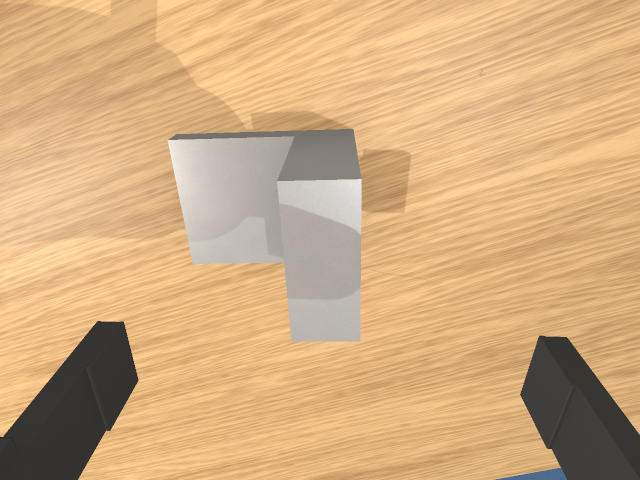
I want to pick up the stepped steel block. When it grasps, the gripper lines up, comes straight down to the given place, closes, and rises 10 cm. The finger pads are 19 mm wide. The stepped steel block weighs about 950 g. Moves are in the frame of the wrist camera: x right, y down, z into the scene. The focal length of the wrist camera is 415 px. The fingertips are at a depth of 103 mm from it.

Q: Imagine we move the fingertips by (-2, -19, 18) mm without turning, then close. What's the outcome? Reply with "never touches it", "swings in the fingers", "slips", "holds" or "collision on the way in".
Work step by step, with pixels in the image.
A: Open fingertips: (151, 270) and (489, 281)
Their height above the table: 74 mm
Way in: clear.
Between the pads: nothing. They close 9 mm short of it.
Answer: never touches it

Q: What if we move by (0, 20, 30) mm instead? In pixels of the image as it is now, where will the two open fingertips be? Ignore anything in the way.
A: (173, 389) and (481, 400)

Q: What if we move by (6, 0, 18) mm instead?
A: (180, 335) and (518, 347)

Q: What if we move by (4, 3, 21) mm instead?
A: (175, 342) and (505, 353)

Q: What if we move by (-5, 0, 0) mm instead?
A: (112, 351) and (508, 365)
